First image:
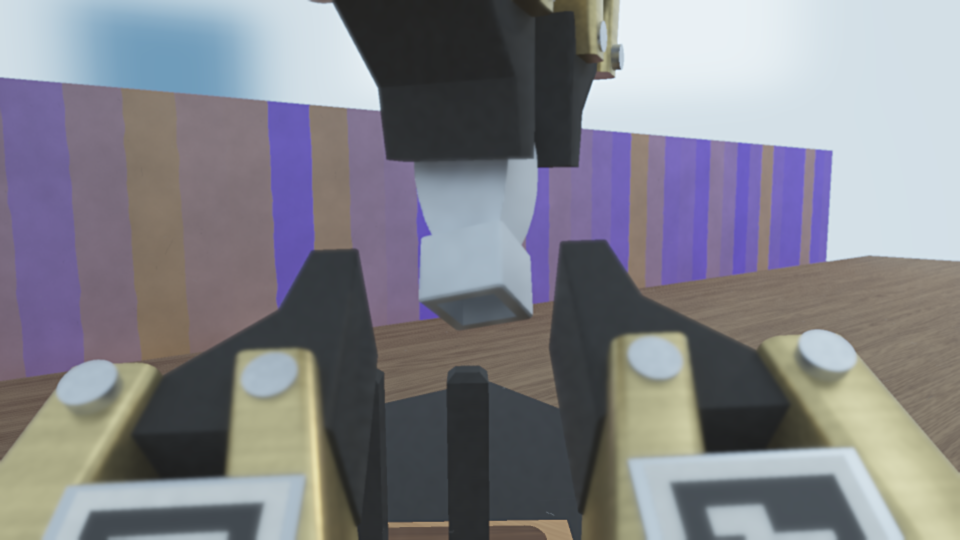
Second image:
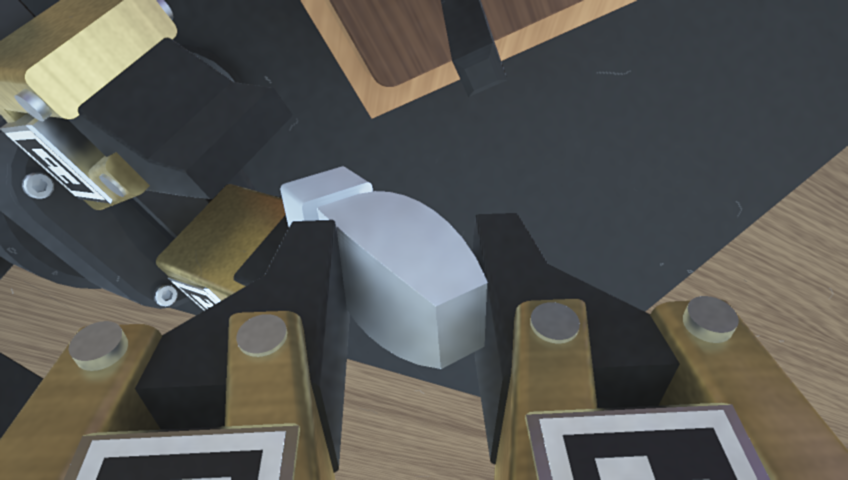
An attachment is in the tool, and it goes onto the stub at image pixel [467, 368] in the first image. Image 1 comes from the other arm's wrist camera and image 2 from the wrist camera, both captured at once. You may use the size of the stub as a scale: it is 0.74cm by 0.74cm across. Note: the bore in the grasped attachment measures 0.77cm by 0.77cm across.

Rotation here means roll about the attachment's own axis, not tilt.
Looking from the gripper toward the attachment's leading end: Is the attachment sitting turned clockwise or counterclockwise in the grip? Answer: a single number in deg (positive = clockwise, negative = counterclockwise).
-4
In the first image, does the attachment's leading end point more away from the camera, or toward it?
Toward
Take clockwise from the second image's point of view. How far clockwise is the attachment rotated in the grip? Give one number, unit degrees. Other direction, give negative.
-4
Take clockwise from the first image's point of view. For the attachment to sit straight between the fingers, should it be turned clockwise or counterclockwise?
Counterclockwise
